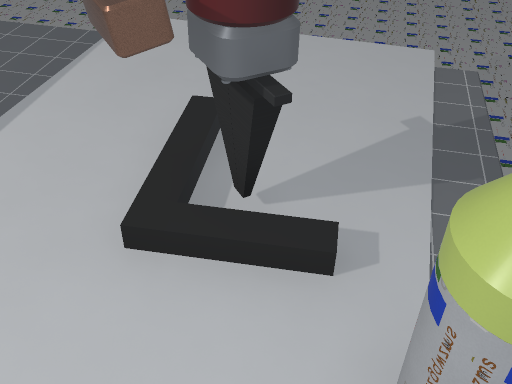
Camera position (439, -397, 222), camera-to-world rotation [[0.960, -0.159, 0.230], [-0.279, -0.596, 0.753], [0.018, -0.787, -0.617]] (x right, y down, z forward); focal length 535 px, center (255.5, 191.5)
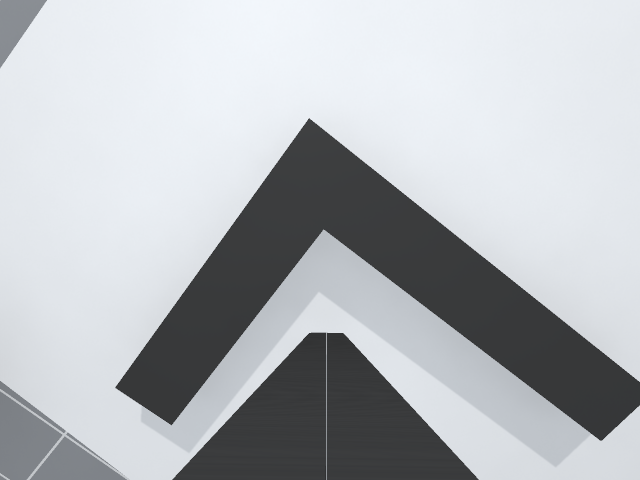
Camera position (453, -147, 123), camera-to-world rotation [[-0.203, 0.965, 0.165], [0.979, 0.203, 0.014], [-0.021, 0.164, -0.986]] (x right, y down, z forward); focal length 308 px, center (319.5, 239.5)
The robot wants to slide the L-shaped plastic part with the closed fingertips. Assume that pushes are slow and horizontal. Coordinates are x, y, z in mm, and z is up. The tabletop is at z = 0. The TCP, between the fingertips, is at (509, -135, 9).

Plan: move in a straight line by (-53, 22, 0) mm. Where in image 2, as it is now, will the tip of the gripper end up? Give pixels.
(415, 218)

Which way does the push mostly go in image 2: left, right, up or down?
up

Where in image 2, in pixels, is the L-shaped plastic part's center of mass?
(365, 291)

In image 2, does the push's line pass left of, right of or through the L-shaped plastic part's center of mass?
Through it

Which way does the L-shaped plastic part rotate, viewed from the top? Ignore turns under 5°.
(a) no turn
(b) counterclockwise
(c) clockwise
a

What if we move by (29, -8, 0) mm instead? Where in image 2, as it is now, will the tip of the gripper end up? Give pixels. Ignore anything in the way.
(293, 398)

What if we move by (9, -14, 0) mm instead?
(287, 350)

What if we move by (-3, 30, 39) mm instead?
(437, 418)
